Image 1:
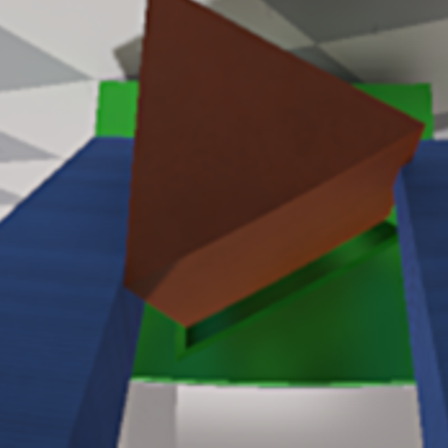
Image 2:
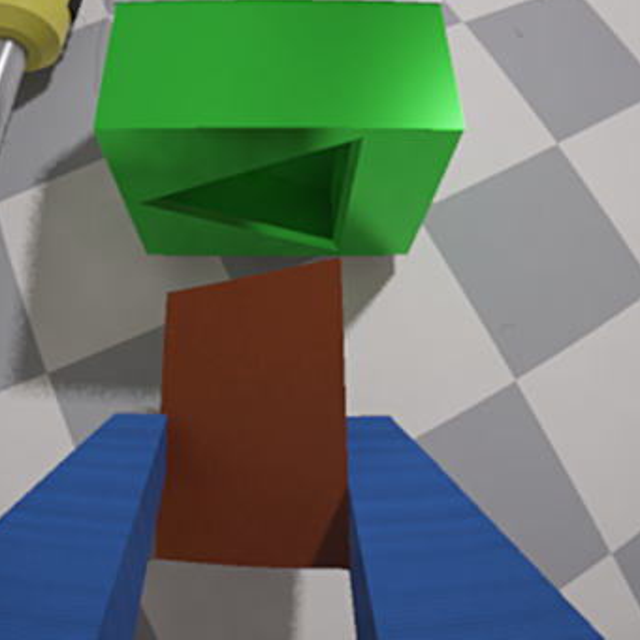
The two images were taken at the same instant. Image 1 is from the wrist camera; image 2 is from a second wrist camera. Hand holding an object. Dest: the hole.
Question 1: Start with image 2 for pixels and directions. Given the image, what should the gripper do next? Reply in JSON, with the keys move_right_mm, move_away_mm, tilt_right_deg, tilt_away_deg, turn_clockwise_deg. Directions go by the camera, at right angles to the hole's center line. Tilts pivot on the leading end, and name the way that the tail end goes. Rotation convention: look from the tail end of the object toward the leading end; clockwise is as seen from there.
{"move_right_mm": 0.2, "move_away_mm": 1.1, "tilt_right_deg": 0, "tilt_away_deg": 0, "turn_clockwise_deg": 0}
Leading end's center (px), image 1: (256, 216)
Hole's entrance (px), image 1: (260, 229)
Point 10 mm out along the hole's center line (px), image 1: (255, 212)
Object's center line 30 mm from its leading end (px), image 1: (234, 135)
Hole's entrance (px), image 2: (278, 203)
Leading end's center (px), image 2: (276, 293)
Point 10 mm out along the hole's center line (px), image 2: (278, 273)
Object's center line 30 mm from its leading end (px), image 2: (277, 540)
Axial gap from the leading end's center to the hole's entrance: 13.1 mm
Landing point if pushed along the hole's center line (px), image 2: (276, 199)
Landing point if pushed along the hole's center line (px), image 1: (262, 238)
